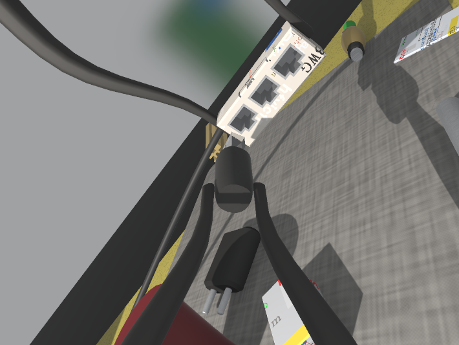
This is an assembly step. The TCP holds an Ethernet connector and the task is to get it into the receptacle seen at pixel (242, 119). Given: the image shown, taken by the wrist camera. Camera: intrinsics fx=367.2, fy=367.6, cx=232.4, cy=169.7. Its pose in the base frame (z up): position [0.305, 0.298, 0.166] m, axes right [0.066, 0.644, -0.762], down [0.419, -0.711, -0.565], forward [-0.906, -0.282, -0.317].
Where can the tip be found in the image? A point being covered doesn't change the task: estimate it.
(232, 144)
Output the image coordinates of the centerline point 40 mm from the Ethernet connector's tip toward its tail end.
(233, 196)
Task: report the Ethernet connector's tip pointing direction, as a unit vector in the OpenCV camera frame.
[-0.01, -0.55, 0.83]
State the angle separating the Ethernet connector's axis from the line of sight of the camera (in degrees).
29°
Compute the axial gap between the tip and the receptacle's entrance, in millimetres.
14 mm
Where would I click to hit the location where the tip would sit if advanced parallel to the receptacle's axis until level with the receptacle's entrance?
(233, 130)
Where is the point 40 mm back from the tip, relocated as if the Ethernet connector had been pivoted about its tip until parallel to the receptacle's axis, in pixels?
(231, 194)
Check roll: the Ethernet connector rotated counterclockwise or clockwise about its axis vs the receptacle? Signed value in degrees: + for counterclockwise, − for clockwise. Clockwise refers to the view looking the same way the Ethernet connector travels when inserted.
10
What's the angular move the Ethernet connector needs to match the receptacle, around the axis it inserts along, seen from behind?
10 degrees clockwise
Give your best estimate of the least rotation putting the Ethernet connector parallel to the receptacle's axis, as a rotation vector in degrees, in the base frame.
[0, -2, 0]
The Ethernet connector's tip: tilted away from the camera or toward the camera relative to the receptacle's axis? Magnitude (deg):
Toward, 1°
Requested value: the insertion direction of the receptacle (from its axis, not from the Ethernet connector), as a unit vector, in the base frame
[-0.99, 0.15, 0.02]
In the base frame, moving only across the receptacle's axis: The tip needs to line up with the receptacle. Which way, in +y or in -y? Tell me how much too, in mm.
+y, 8 mm
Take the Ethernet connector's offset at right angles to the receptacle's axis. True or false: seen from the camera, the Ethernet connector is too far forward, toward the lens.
False
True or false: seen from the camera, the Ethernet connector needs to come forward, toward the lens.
True
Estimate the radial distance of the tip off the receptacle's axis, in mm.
8 mm
